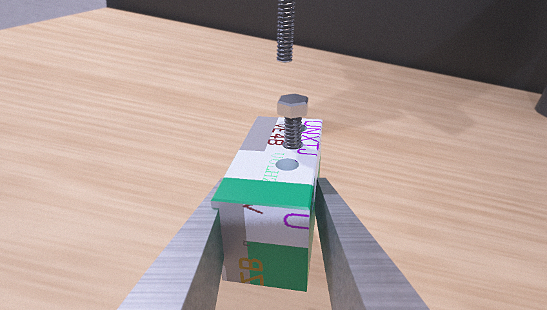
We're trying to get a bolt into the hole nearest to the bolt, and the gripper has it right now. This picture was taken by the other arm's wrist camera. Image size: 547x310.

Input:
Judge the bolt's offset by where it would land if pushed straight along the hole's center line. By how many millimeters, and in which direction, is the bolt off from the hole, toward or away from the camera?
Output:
7 mm away from the camera

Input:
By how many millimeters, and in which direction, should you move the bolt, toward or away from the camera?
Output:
7 mm toward the camera

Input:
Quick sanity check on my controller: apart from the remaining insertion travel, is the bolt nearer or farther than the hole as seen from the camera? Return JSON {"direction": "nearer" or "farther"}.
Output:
{"direction": "farther"}

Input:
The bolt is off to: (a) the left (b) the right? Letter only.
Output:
a

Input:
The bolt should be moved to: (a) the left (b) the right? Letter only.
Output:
b

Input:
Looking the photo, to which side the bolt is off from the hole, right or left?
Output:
Left

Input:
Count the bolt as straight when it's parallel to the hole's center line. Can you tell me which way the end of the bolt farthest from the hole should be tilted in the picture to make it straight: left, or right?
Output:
Left
